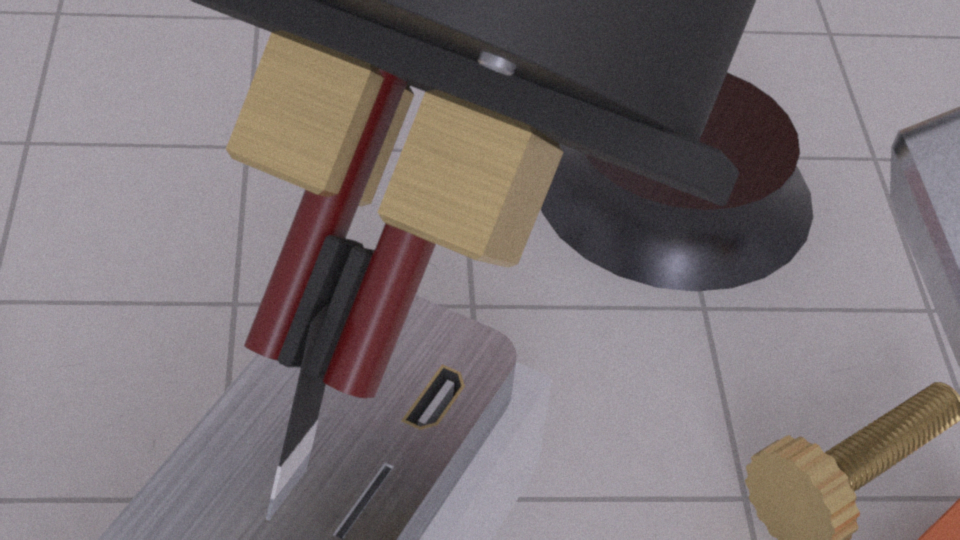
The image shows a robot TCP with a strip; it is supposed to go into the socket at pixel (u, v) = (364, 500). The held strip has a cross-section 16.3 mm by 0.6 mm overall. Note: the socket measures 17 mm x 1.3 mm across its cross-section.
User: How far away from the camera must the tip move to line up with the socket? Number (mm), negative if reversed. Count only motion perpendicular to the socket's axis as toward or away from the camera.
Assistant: 9.3

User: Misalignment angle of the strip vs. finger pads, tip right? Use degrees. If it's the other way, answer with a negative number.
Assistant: 0

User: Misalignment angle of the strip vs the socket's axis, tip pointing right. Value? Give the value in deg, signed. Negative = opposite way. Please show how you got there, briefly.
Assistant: Tip at [286, 493]
20 mm back along its center line: [311, 387]
If it were straight, that would be at [284, 414]
The difference has a component of 26.2 px right
At about 6.66 px/mm, that's 26.2 / 6.66 = 3.9 mm
Its rear end leans asin(3.9 / 20) = 11° that way, so its tip points left
So: -11

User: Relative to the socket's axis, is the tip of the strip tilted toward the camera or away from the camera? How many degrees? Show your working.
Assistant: If it were straight, the strip would be seen about 36° from end-on
It's seen about 55° from end-on
Its rear end leans 55 - 36 = 19° away from the camera, so its tip points toward the camera
So: toward, 19 degrees

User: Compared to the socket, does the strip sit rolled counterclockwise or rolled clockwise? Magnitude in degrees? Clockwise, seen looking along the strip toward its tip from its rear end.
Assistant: counterclockwise, 9 degrees

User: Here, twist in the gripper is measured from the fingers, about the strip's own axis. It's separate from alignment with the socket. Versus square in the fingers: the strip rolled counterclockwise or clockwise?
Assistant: counterclockwise

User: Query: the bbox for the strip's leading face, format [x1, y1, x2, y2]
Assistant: [266, 468, 306, 520]

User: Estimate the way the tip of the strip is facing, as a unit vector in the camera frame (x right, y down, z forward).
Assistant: [-0.24, 0.88, 0.42]

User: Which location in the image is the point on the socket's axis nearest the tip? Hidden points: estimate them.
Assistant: [365, 446]
